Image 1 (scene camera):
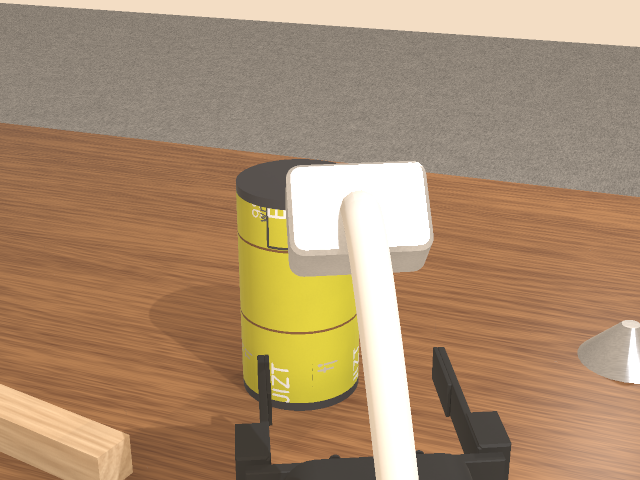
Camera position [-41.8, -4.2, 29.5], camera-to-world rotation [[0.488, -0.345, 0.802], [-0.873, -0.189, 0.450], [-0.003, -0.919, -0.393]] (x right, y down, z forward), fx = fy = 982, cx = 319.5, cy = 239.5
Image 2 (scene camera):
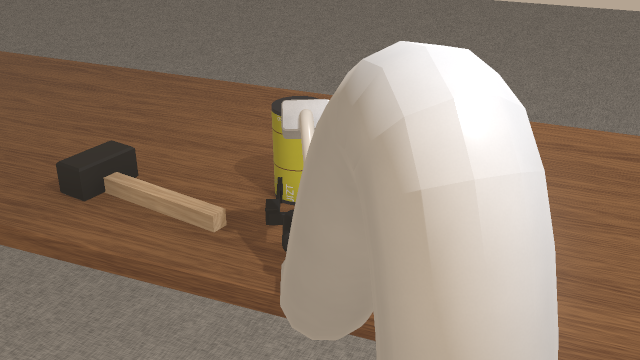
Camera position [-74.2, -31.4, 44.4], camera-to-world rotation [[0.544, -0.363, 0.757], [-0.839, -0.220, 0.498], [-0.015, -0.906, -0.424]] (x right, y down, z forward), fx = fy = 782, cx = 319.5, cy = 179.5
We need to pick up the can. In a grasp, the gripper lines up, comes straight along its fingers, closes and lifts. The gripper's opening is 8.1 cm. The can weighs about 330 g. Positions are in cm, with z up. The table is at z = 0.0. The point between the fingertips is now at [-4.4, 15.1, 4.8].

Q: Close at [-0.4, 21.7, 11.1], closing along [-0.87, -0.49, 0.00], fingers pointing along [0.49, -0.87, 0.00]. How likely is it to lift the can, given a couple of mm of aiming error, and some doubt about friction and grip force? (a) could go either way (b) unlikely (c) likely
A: a
